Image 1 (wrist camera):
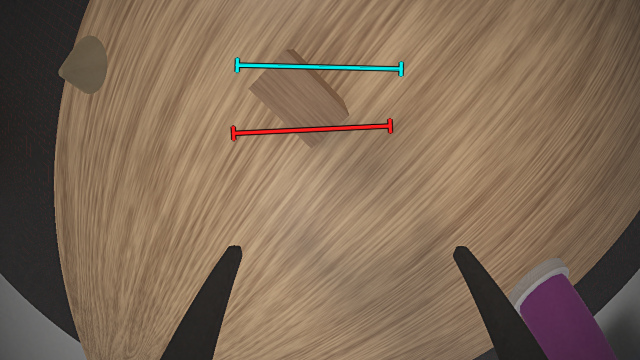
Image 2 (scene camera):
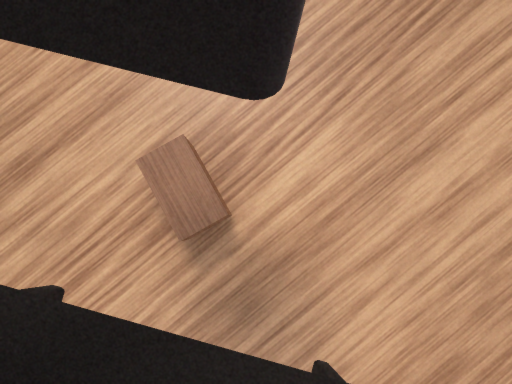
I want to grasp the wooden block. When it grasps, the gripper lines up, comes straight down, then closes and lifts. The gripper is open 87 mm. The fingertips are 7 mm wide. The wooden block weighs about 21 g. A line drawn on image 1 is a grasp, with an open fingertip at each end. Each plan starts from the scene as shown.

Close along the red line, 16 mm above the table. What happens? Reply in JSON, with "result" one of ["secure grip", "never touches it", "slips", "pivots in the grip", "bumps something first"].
{"result": "slips"}

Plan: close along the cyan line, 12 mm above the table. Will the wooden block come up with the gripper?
No
